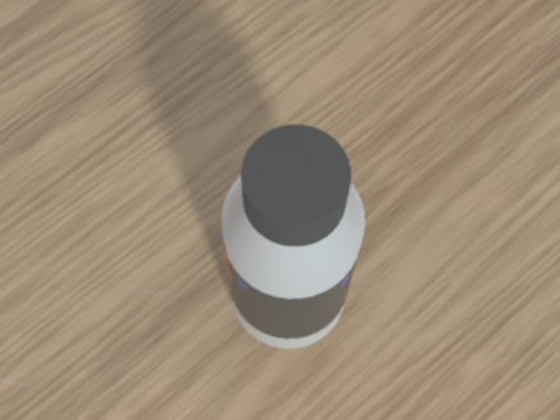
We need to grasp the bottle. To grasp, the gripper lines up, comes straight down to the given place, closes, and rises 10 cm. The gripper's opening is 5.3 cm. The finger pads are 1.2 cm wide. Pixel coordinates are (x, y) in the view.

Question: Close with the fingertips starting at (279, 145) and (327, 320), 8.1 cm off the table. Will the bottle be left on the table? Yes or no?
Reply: No
